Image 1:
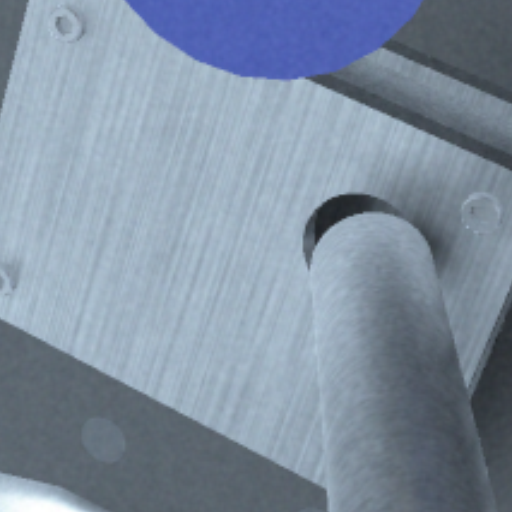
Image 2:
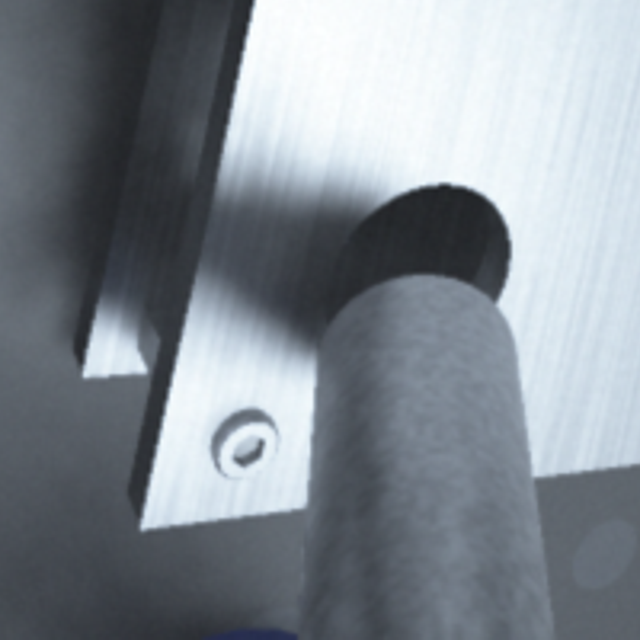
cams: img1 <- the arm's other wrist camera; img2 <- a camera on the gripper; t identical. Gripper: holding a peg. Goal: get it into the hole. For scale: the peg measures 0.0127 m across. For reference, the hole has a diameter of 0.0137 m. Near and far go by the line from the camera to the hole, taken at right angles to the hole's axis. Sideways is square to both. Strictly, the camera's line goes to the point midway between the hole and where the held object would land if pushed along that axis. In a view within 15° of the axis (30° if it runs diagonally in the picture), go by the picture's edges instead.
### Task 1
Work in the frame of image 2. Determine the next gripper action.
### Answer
Swing the peg's rear end 19 deg right and 11 deg to the far side, pivoting on its tip. Shift the peg 3.0 mm right. Then slide it straight in.
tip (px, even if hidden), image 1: [371, 263]
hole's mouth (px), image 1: [362, 252]
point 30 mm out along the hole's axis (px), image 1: [258, 382]
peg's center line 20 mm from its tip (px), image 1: [387, 360]
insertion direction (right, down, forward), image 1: [0.37, -0.26, 0.89]
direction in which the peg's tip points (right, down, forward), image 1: [0.00, -0.30, 0.95]
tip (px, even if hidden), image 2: [417, 353]
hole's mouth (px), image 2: [421, 278]
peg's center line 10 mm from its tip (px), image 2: [420, 460]
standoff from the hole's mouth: 5.3 mm
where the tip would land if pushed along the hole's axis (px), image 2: [386, 310]
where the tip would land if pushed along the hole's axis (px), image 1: [386, 244]
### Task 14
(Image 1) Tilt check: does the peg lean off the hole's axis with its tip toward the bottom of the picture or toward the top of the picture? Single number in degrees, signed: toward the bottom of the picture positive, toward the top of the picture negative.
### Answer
-1
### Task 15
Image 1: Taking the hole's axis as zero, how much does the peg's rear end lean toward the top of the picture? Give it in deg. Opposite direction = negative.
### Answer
-1
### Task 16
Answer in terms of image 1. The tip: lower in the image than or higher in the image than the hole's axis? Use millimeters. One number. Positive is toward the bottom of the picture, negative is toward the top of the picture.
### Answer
-1.4
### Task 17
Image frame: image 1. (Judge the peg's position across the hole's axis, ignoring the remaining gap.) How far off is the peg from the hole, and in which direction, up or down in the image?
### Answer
1.4 mm up
